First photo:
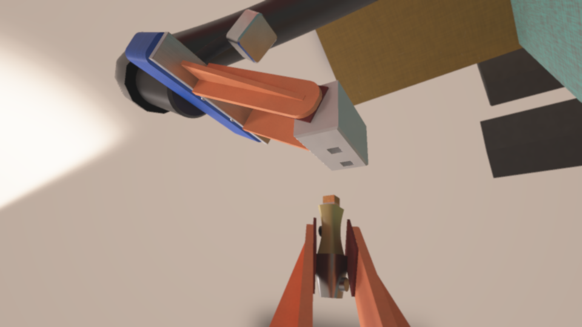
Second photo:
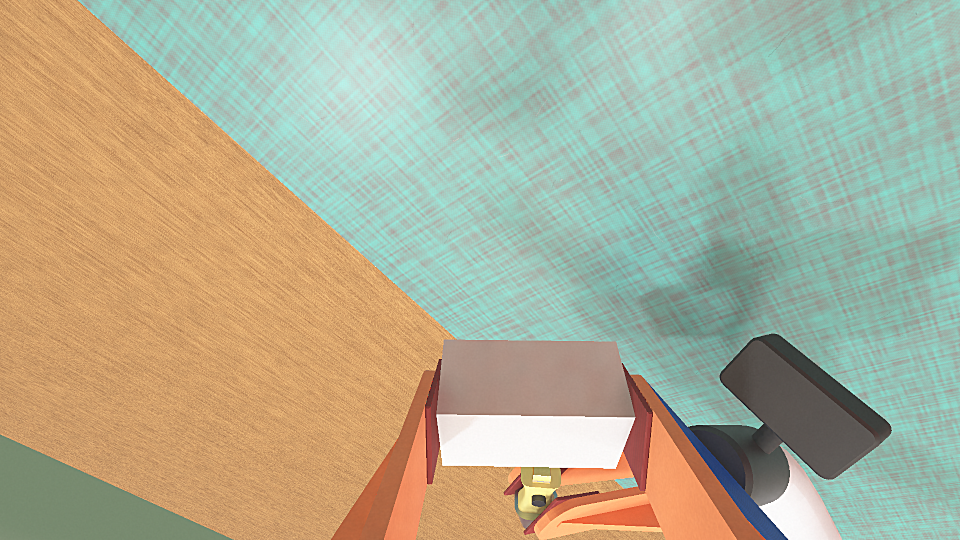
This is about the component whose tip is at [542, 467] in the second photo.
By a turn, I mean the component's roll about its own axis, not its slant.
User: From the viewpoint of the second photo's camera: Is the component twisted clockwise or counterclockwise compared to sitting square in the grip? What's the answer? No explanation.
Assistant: Clockwise
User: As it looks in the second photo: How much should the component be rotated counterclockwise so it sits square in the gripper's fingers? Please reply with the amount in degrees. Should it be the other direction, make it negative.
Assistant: 31
